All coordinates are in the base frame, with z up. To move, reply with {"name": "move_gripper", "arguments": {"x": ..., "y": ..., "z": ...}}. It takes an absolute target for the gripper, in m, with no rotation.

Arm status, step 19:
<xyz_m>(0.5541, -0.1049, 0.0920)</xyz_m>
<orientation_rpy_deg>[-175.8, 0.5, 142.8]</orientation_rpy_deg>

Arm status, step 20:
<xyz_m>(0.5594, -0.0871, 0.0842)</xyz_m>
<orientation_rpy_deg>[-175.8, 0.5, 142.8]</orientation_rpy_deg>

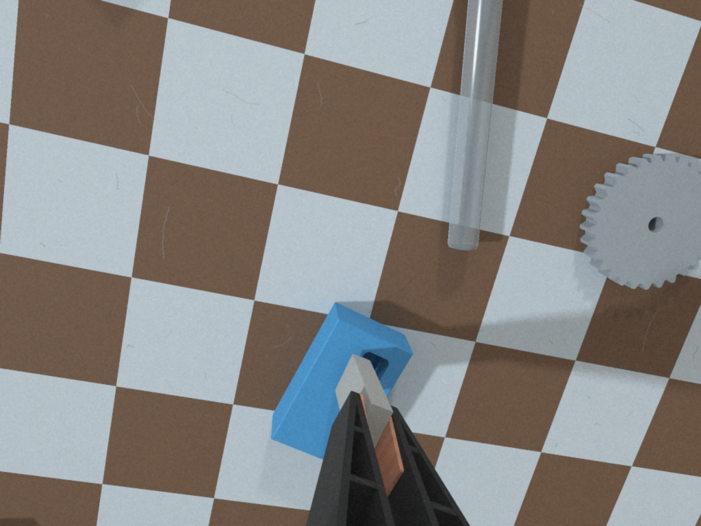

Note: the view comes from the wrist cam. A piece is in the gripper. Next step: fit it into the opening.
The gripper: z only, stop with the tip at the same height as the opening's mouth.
{"name": "move_gripper", "arguments": {"x": 0.5594, "y": -0.0871, "z": 0.0805}}
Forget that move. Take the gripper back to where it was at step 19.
{"name": "move_gripper", "arguments": {"x": 0.5541, "y": -0.1049, "z": 0.0920}}
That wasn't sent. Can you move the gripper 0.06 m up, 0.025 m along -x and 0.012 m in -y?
{"name": "move_gripper", "arguments": {"x": 0.5344, "y": -0.0991, "z": 0.1442}}
